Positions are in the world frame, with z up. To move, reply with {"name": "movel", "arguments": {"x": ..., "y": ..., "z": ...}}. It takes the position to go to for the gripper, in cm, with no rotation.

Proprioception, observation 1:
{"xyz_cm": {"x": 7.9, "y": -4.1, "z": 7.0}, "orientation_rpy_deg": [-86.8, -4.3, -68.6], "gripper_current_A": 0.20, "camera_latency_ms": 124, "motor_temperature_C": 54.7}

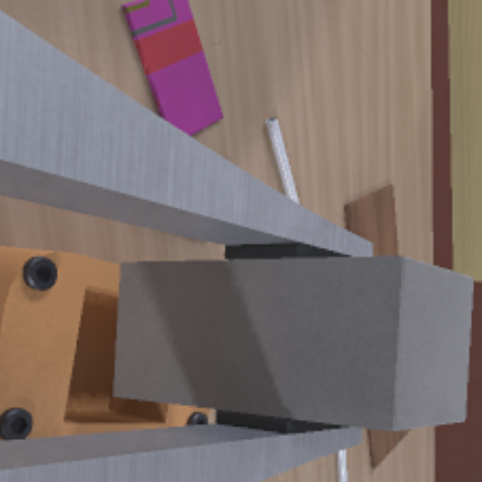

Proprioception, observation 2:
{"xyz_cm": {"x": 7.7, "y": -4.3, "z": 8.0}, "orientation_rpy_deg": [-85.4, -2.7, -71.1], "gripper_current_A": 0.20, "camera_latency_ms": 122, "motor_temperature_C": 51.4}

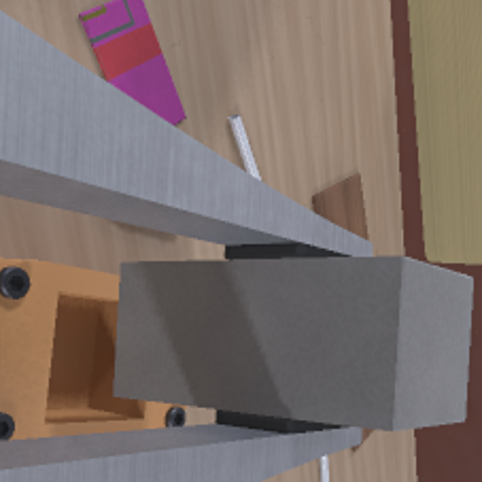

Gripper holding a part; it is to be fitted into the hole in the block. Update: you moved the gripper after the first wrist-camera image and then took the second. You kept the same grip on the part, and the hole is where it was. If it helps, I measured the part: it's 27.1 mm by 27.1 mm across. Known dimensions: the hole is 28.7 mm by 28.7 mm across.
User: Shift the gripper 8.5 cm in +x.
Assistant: {"name": "movel", "arguments": {"x": 16.2, "y": -4.3, "z": 8.0}}
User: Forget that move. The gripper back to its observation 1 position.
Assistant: {"name": "movel", "arguments": {"x": 7.9, "y": -4.1, "z": 7.0}}
